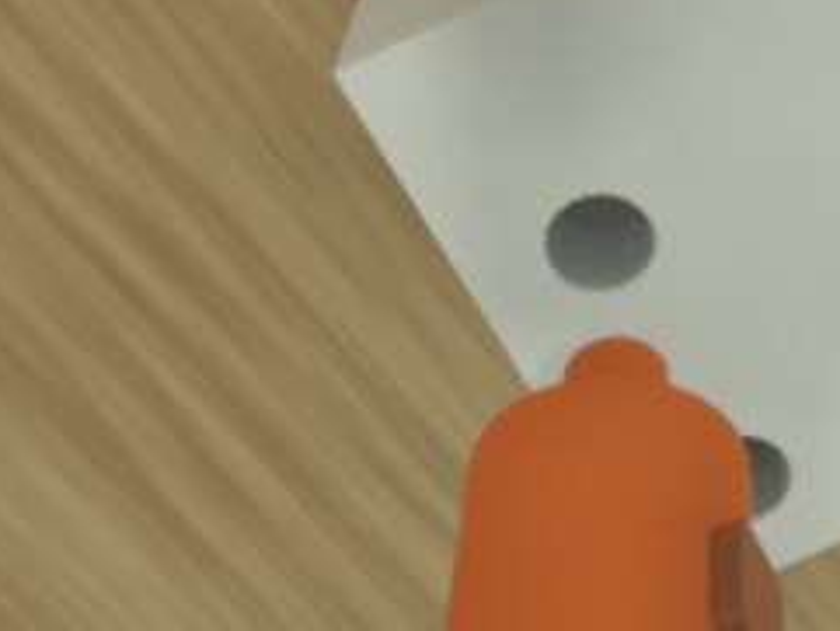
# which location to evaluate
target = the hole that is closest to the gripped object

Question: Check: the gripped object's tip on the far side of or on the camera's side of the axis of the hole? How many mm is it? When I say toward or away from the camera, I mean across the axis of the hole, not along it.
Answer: Far side, 2.8 mm
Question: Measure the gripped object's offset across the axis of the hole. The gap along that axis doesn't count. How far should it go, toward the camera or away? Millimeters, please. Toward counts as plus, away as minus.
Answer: +2.8 mm
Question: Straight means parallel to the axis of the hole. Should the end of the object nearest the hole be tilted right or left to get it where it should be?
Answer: left
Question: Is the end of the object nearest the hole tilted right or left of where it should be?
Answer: right
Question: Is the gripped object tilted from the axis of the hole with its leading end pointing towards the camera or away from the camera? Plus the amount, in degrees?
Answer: Towards, 11°
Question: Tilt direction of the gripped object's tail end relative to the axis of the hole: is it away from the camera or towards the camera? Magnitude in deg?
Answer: Away, 11°
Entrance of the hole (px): (599, 243)
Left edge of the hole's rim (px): (544, 243)
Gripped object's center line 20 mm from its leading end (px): (604, 570)
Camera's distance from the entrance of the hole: 18.1 cm
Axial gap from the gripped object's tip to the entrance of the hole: 16.0 mm
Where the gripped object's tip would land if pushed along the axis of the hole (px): (619, 268)
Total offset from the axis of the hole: 3.4 mm
